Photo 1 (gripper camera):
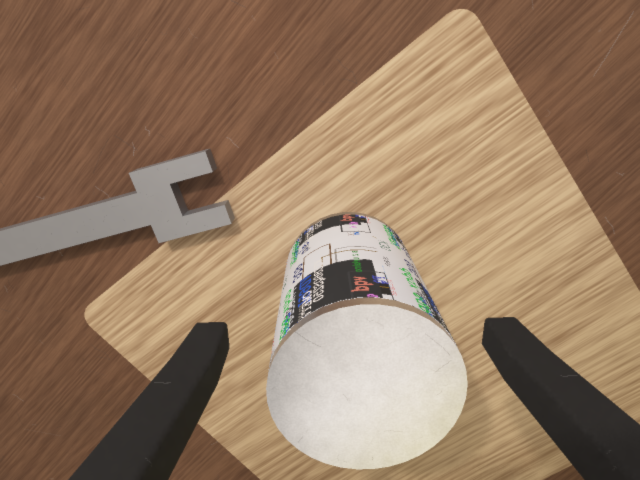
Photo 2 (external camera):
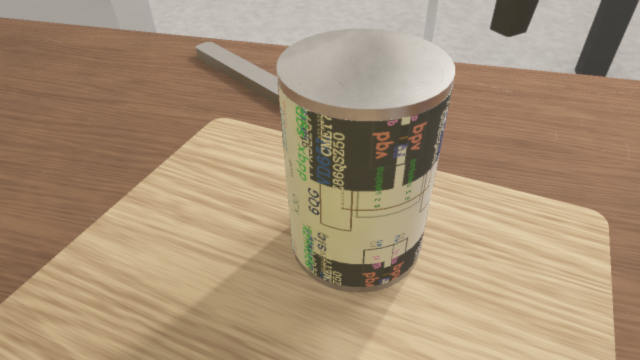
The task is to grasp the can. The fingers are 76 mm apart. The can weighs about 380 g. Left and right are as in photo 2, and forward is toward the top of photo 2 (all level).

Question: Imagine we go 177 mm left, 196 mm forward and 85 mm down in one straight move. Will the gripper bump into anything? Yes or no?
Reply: Yes
